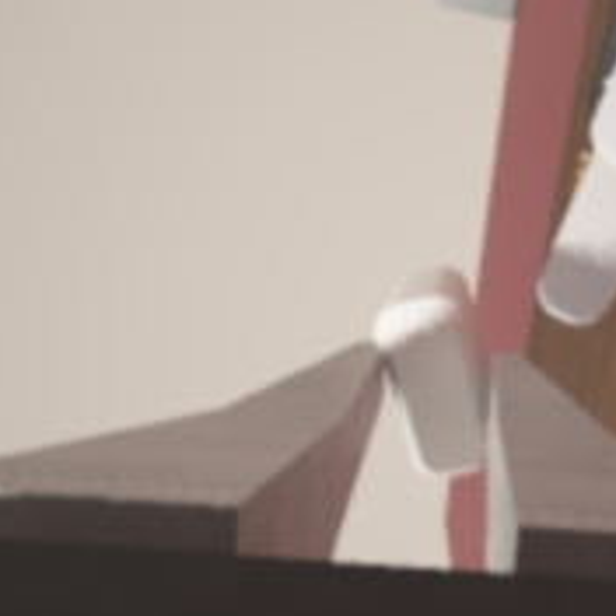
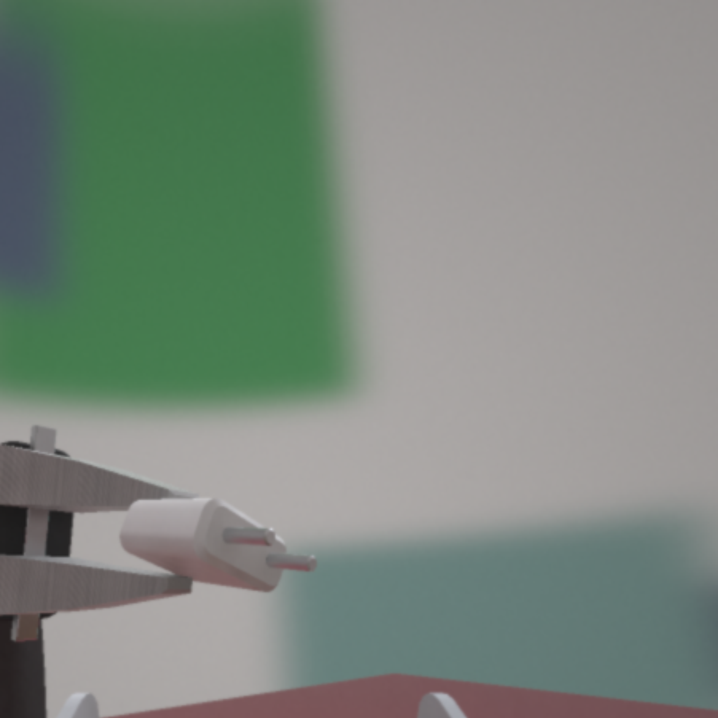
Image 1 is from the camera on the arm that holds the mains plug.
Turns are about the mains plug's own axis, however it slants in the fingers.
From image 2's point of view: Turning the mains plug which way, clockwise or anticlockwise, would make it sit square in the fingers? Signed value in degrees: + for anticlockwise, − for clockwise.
18
